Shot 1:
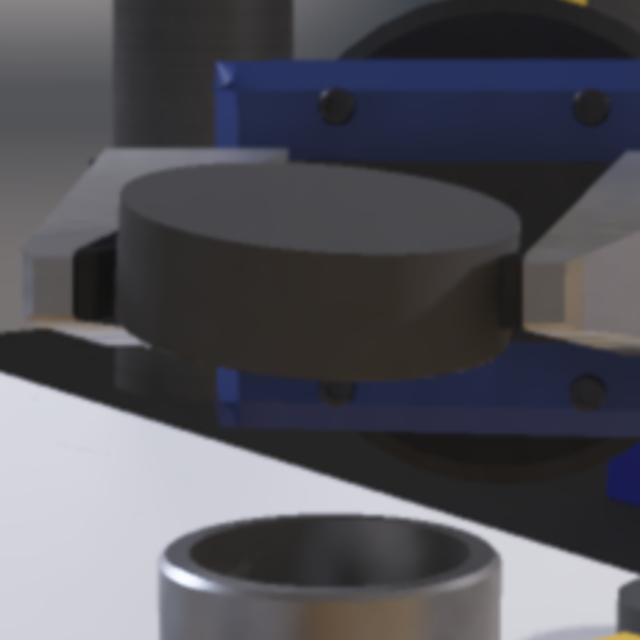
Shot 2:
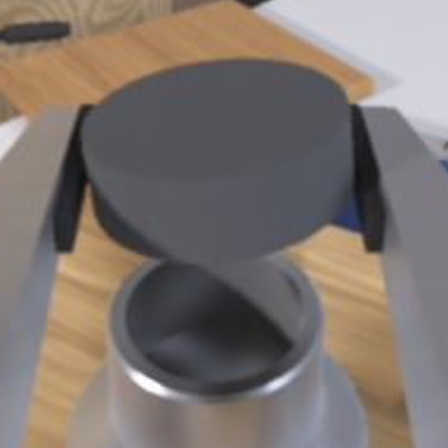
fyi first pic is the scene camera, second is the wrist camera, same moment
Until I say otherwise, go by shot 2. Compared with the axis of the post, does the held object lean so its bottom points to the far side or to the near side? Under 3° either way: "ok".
Near side
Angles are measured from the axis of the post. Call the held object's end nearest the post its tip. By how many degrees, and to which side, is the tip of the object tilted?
5° to the right
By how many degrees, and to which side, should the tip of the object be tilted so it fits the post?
5° to the left
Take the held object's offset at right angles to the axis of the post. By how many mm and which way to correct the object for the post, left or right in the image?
1.7 mm left
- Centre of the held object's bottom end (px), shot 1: (312, 325)
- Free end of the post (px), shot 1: (330, 551)
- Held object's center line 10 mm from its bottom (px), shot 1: (319, 228)
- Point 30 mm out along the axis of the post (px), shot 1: (329, 260)
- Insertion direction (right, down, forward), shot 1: [-0.01, 0.97, 0.23]
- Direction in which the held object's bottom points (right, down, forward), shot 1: [-0.08, 0.94, 0.32]
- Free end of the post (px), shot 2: (215, 308)
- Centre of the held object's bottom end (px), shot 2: (223, 184)
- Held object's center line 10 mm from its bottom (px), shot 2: (216, 125)
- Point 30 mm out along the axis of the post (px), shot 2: (211, 149)
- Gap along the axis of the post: 23.5 mm
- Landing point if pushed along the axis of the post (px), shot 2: (225, 306)
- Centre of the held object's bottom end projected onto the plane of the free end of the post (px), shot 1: (313, 551)
